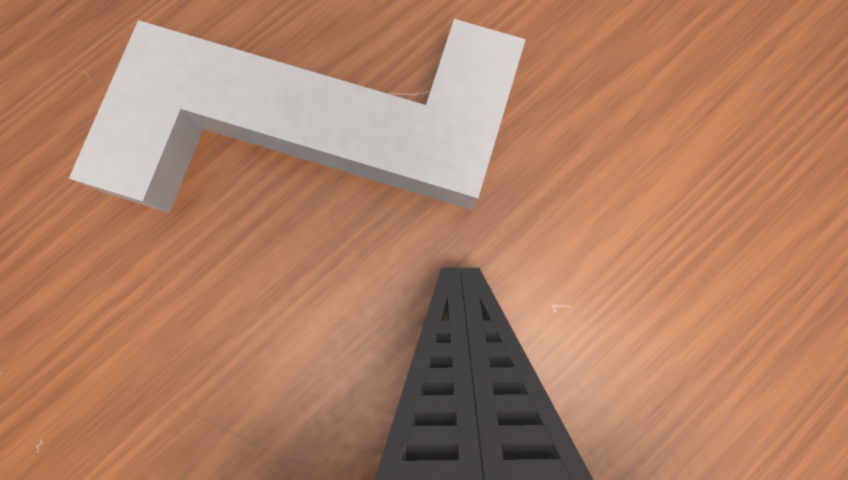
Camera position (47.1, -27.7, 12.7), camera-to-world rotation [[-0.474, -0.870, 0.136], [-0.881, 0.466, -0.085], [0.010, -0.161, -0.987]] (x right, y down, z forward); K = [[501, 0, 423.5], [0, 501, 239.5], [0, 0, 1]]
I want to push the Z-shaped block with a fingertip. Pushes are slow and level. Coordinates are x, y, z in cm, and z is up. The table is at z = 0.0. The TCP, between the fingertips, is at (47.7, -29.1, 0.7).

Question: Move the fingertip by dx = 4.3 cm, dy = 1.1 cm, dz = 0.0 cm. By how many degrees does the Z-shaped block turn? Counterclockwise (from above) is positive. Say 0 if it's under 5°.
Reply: 7
